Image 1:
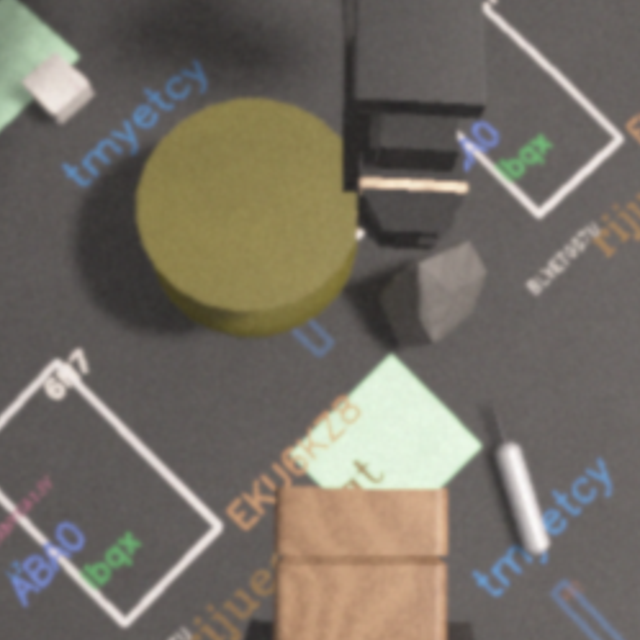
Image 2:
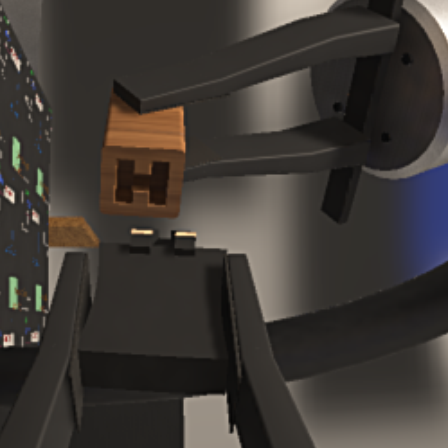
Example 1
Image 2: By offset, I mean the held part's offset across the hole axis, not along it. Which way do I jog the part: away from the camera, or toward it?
away
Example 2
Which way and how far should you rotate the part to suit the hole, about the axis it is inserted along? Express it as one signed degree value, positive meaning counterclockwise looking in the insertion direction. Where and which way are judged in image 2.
-3°
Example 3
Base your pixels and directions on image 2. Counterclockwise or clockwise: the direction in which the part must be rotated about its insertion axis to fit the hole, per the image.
clockwise
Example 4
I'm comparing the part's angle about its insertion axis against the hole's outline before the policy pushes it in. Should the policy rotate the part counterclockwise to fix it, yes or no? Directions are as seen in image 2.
No.
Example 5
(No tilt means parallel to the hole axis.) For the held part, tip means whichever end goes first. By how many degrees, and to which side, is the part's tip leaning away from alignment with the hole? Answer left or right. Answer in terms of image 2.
4 degrees, right
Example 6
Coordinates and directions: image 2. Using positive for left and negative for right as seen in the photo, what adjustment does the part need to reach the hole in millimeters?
+6.1 mm
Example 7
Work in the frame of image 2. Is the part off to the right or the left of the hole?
It's off to the right.
